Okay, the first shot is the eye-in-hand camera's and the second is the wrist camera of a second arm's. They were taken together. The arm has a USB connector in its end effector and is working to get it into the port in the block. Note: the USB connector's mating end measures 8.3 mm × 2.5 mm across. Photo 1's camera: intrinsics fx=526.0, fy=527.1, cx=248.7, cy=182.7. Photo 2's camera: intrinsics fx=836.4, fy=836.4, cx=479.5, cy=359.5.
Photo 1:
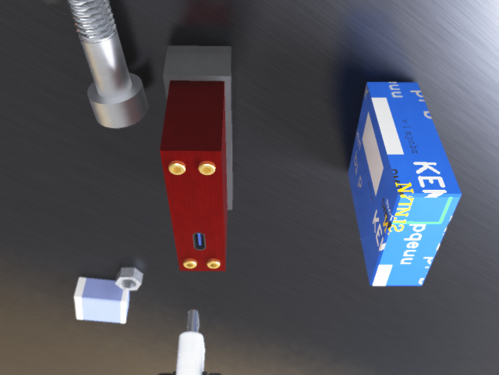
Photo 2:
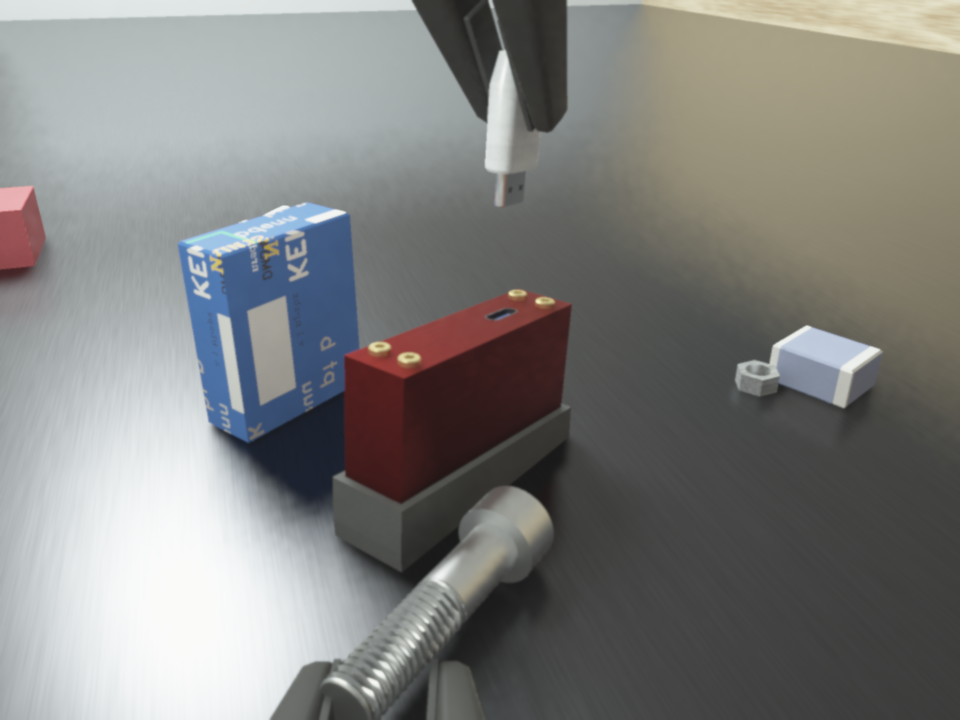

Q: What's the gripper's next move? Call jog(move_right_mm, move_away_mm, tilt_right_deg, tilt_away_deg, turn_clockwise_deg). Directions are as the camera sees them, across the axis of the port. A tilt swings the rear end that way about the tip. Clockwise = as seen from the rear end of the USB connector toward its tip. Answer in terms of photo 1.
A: jog(0.1, 0.1, 0, 0, 0)
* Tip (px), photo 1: x=194, y=316
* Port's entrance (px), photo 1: x=199, y=241
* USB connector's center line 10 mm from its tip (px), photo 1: x=191, y=353
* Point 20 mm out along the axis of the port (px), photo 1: x=195, y=304
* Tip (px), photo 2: x=509, y=204
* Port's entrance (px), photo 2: x=501, y=314
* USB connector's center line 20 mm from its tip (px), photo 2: x=516, y=100
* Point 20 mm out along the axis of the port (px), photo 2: x=508, y=220
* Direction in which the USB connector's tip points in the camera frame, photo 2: [-0.06, 0.92, 0.39]
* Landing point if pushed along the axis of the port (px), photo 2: x=501, y=314
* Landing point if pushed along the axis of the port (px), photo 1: x=199, y=241
